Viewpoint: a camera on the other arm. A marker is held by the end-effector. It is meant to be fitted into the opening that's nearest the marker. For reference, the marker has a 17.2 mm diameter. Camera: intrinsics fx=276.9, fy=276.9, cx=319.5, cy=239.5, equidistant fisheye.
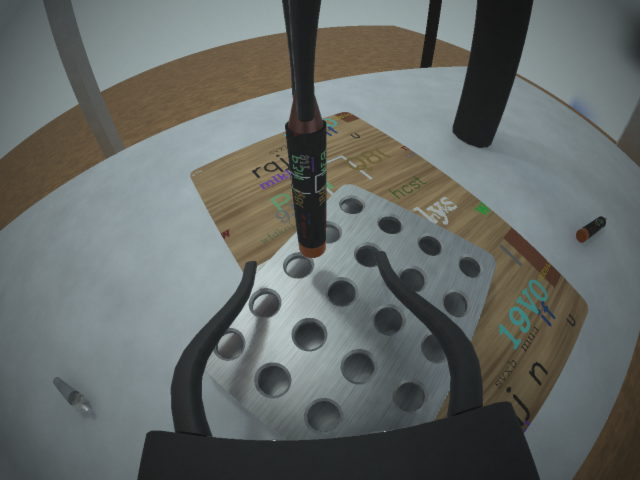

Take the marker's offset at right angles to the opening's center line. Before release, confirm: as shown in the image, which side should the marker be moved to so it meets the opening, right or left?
Left

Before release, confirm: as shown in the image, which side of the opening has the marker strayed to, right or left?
Right

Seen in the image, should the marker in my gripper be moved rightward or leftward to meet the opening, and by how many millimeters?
Leftward, 10.5 mm

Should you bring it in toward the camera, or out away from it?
Out away from it

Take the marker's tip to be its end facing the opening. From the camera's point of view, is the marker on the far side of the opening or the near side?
The near side

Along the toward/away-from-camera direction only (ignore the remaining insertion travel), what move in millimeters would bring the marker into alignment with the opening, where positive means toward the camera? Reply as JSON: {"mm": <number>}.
{"mm": -4.6}
